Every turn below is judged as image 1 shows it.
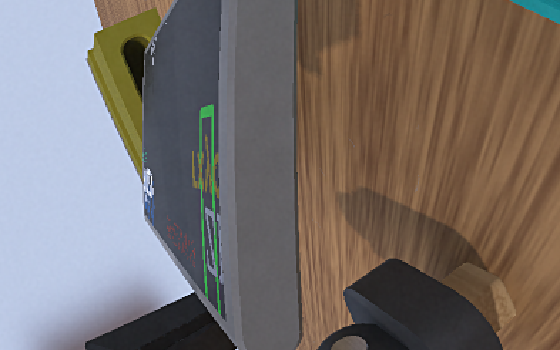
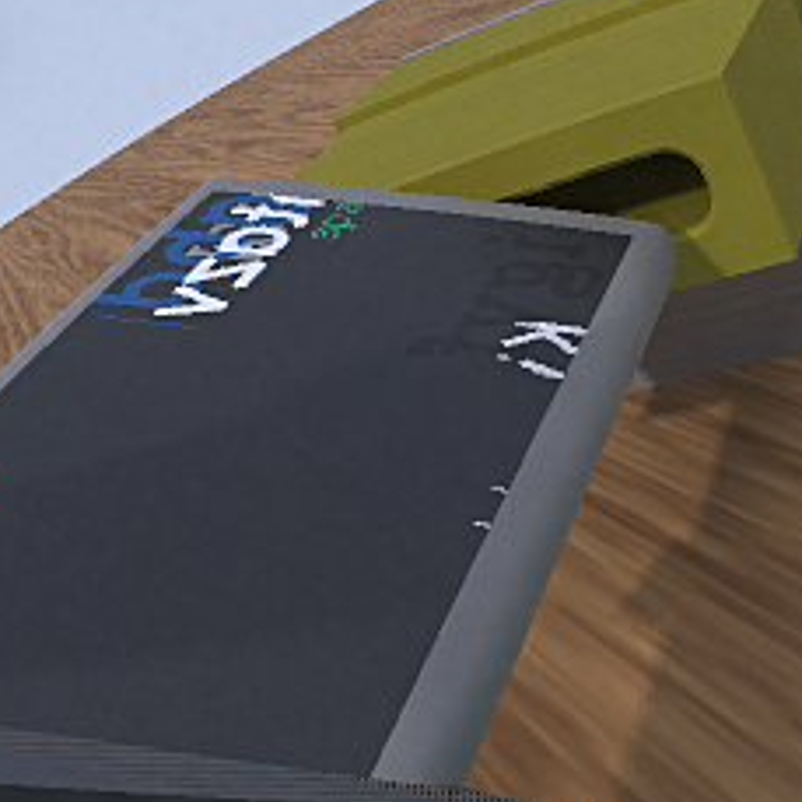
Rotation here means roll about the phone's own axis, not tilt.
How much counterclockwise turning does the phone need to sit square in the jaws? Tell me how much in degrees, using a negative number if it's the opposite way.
2

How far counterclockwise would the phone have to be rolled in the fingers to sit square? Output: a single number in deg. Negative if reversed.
2
